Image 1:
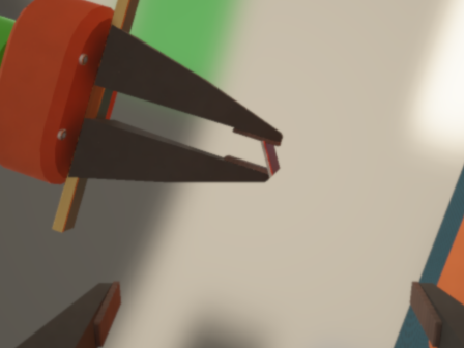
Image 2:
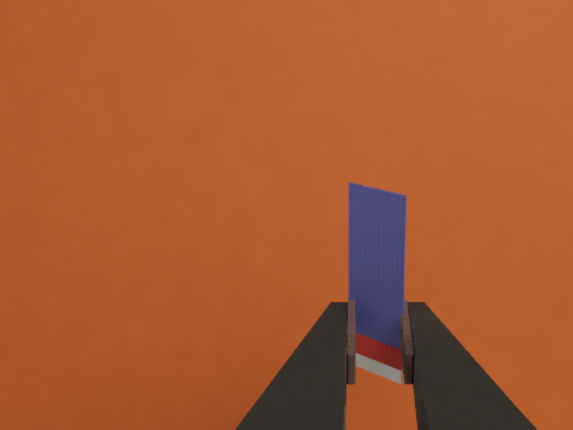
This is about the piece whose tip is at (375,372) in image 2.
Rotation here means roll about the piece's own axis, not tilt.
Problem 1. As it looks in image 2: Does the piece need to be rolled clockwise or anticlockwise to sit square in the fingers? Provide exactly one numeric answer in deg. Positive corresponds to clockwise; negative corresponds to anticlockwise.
-32
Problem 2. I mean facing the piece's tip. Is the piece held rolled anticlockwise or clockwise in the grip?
Anticlockwise
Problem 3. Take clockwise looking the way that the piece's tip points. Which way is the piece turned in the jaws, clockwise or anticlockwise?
Clockwise
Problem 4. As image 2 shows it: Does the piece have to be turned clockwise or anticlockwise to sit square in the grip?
Anticlockwise
